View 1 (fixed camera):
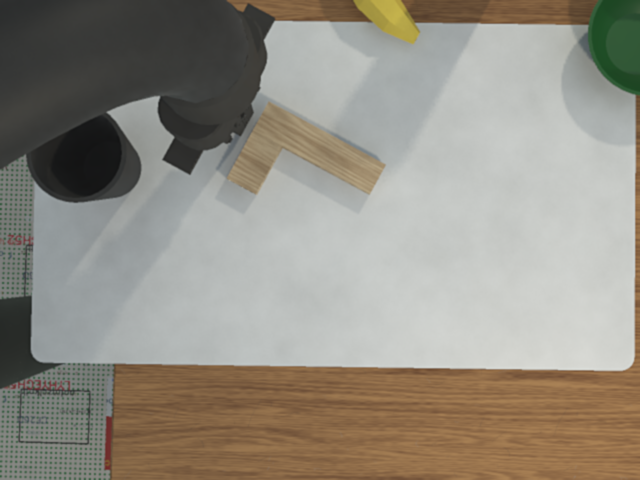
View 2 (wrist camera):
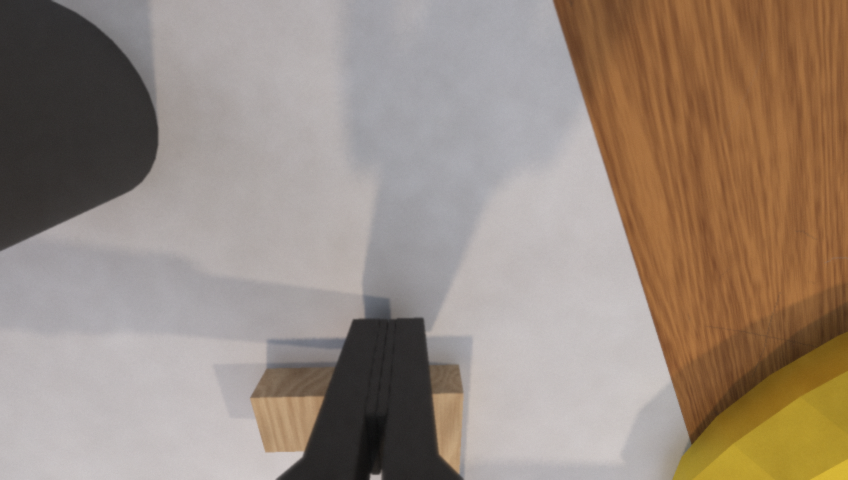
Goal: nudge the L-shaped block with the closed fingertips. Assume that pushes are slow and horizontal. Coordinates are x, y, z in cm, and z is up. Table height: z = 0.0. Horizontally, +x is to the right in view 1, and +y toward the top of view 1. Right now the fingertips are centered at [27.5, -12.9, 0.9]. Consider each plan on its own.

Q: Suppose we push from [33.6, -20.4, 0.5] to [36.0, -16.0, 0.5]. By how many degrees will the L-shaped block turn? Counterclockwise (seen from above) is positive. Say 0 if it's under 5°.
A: 25

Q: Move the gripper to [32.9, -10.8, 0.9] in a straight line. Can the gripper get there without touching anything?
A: No

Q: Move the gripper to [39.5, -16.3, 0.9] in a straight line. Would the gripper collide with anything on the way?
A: Yes

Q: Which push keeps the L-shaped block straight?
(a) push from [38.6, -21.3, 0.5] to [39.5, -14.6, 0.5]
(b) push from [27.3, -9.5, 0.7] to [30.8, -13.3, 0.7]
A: (b)

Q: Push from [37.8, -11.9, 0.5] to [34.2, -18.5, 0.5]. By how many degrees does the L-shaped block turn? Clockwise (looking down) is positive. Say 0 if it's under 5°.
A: 40

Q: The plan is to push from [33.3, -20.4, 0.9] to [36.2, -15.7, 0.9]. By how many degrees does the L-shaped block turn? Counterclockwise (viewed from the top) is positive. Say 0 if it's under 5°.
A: 28
